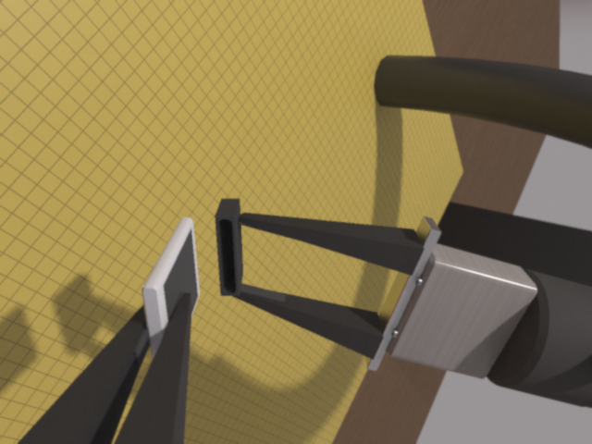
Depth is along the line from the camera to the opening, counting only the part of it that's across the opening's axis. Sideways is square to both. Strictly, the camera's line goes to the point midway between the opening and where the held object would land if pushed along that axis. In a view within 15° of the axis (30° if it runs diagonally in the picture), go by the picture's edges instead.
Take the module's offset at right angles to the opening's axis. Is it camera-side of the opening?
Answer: Yes.
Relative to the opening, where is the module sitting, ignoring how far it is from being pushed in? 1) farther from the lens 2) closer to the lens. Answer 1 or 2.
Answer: 2
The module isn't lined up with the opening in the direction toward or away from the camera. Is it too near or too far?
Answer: Too near
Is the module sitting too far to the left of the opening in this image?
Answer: Yes
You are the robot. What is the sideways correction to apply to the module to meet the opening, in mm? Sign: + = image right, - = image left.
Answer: +16.6 mm
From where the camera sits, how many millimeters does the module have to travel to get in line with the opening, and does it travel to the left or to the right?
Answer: 16.6 mm, to the right
